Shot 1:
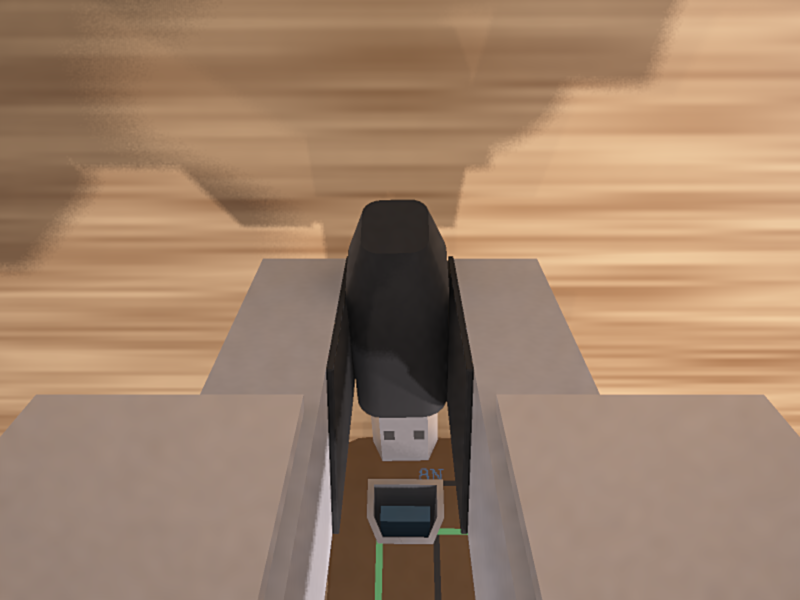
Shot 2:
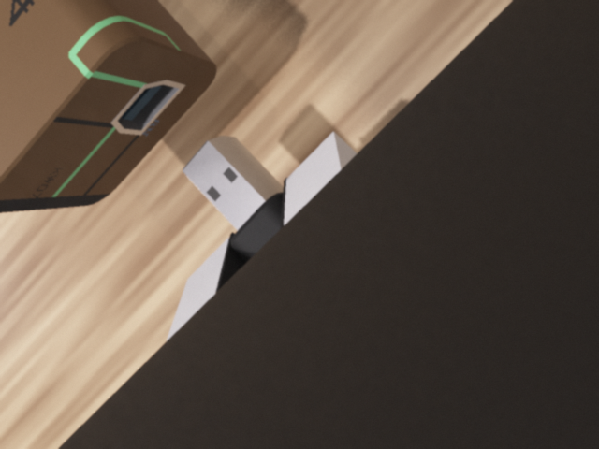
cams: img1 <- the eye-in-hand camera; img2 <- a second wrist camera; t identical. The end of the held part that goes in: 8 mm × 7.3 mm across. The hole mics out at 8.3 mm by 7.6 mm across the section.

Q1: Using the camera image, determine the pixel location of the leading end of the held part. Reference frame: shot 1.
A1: (405, 436)
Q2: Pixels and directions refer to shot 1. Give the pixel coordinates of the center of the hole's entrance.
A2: (405, 510)
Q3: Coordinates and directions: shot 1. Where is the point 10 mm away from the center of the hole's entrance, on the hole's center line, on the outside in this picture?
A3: (406, 468)
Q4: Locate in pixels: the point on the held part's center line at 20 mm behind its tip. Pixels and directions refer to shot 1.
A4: (400, 331)
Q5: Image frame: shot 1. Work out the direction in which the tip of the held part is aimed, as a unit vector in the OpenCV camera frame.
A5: [0.03, 0.69, 0.73]
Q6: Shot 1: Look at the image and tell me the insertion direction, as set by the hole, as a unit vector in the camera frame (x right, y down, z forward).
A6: [-0.01, 0.69, 0.73]
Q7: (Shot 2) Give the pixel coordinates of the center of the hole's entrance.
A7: (146, 107)
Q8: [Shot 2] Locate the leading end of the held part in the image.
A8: (205, 155)
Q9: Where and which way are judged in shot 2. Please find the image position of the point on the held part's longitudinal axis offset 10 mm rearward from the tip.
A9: (253, 205)
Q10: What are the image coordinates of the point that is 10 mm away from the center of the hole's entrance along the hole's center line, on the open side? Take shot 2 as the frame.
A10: (192, 161)
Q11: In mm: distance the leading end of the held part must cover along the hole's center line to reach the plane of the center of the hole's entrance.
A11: 8.9 mm
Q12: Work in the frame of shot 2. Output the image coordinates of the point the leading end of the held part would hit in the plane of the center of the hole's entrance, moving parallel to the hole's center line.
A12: (166, 109)
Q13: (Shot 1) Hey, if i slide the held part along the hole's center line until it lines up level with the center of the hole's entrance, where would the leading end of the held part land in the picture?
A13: (404, 474)
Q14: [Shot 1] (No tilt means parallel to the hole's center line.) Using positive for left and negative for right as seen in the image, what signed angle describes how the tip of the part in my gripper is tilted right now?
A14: -2°
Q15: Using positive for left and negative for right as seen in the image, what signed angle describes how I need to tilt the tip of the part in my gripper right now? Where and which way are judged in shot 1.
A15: 2°
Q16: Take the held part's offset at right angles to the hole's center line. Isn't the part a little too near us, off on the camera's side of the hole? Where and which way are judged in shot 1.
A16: No
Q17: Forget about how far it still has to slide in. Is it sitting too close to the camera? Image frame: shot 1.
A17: No
